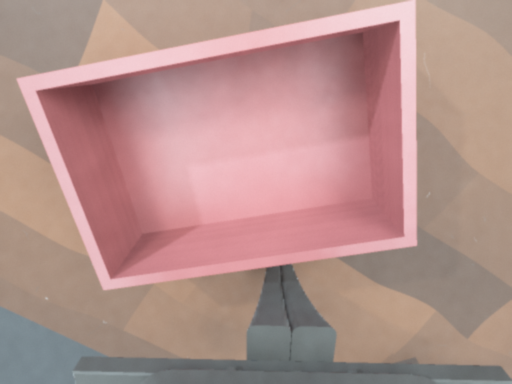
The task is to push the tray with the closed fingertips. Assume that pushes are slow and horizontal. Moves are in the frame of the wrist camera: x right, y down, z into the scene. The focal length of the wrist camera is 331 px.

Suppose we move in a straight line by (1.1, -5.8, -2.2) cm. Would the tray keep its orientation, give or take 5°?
No.
